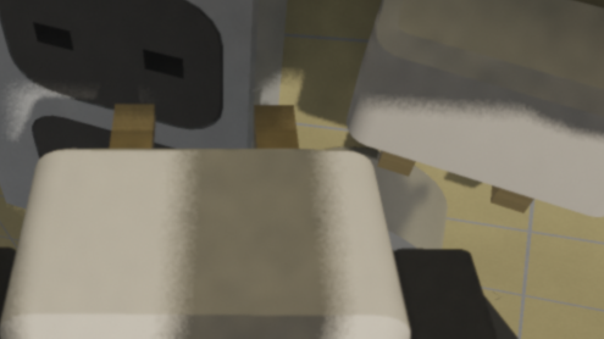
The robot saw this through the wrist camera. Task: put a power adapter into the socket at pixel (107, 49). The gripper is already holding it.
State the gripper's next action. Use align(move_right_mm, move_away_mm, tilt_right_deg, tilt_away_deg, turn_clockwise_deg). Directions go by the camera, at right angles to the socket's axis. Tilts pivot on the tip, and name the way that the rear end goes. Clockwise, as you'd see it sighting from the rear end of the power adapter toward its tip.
align(-19.5, 12.6, -16, 13, 0)
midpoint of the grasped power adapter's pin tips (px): x=204, y=111
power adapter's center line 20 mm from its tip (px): x=204, y=214
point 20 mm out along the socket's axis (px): x=57, y=134
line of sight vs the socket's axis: 53 deg
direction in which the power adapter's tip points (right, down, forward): [0.01, -0.62, 0.78]
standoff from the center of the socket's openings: 11 mm
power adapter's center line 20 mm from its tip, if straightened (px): x=158, y=215
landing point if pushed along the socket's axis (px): x=226, y=61
